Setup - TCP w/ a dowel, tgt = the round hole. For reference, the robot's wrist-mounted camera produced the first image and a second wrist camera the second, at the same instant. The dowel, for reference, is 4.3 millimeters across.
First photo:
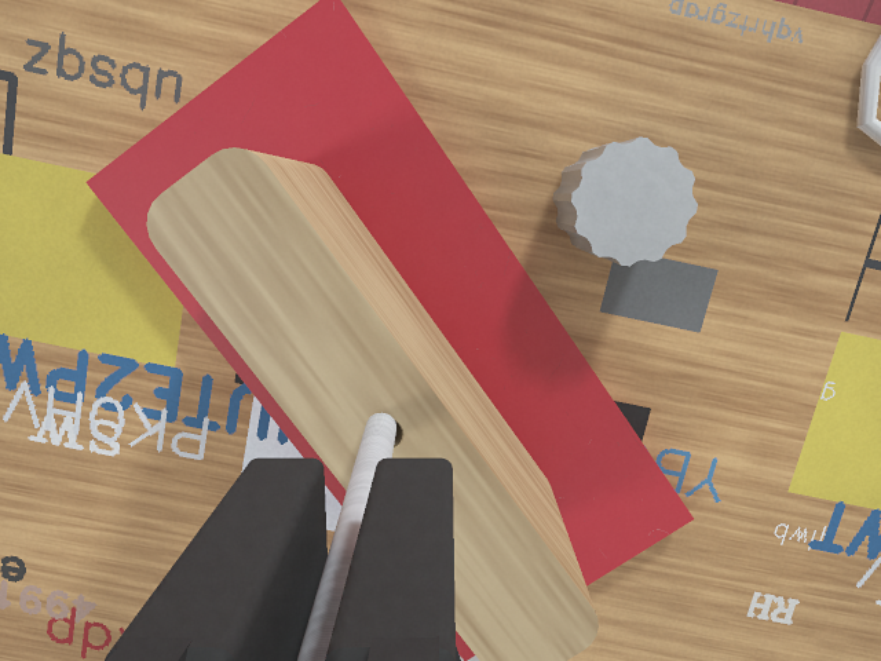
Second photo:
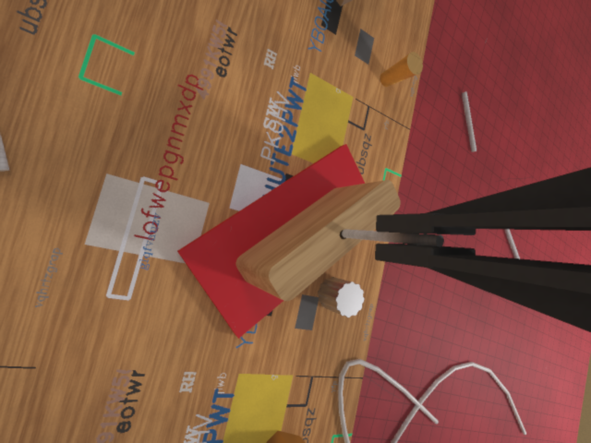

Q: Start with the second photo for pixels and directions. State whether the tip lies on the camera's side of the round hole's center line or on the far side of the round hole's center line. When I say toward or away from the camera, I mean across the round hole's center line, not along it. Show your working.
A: The second photo: tip at [345, 233], round hole at [343, 234]
The first photo: tip at [381, 427], round hole at [385, 434]
Let g be the gap along the axis, d the offset away from the second photo's camera, and s the offset downward in the second photo
s ≈ -0.6 mm
In the second photo it looks 1.0 mm out along the axis: 0.6 g + 0.8 d = 1.0
In the first photo it looks -0.8 mm out along the axis: 0.35 g - 0.91 d - 0.22 s = -0.8
Solving: g = 0.2 mm, d = 1.1 mm
Answer: far side

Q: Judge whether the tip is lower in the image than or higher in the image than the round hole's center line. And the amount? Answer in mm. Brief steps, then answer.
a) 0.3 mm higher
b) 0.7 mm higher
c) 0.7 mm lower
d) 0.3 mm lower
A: Tip at [345, 233], round hole at [343, 234]
Gap along the axis ≈ 0.2 mm
Pushed straight in, it lands at [345, 233]
Its miss has a component of 1.3 px up in the image
Scale that way ≈ 1.98 px/mm
Offset = 1.3 / 1.98 = 0.7 mm
Answer: b

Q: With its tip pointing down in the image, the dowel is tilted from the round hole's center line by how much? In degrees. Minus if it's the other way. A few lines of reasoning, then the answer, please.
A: Tip at [345, 233]
50 mm back along its center line: [429, 240]
If it were straight, that would be at [429, 237]
The difference has a component of 2.3 px down in the image
At about 2.73 px/mm, that's 2.3 / 2.73 = 0.8 mm
Its rear end leans asin(0.8 / 50) = 1° that way, so its tip points up in the image
Answer: -1
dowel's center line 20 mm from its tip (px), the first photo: [367, 487]
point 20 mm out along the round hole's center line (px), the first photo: [370, 496]
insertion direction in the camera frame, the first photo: [0.00, -0.20, 0.98]
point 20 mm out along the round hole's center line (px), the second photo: [370, 236]
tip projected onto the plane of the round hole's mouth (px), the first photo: [381, 426]
